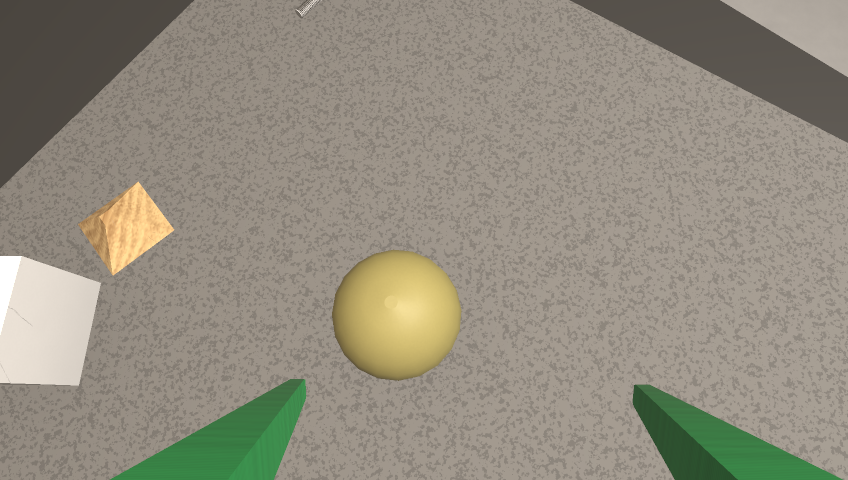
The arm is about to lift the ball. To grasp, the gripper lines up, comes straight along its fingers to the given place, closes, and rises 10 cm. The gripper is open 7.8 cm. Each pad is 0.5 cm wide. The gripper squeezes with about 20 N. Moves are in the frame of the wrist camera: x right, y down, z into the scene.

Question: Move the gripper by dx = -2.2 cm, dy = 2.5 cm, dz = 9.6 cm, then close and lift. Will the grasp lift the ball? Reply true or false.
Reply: false

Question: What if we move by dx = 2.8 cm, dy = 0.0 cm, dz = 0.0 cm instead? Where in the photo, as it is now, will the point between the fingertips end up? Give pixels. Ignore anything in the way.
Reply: (585, 390)

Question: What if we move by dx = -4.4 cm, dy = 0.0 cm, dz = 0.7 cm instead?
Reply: (293, 382)

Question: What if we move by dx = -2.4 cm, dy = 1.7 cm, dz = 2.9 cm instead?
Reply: (379, 417)
